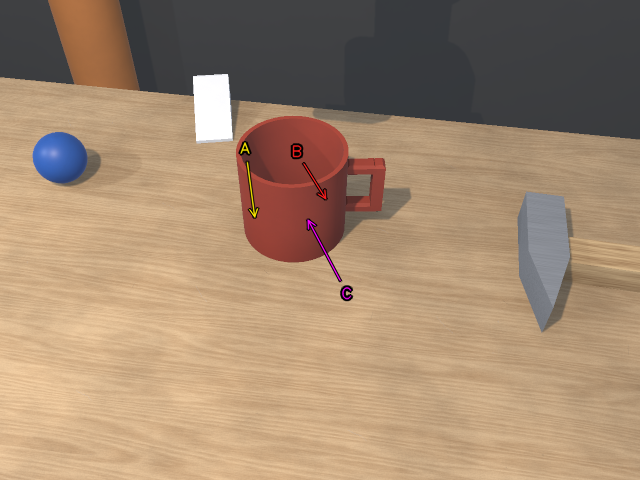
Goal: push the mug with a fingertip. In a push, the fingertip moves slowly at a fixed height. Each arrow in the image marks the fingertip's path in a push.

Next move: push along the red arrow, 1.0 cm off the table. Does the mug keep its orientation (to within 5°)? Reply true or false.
false
